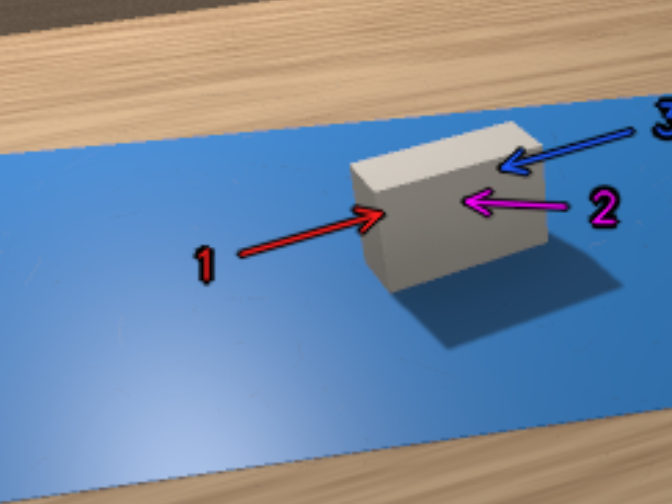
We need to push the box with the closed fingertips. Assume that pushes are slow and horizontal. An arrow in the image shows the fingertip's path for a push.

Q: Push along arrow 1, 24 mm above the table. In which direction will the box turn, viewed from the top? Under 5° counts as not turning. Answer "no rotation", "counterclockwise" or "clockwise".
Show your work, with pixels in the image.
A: The push goes from (241, 254) to (380, 214).
In the image, it goes mostly right.
The center of mass is at (452, 204). Projected to the push's height, it's at (451, 197).
The push's line passes through the center of mass.
Pushing right, through the center of mass, slides it with almost no turn.
Answer: no rotation
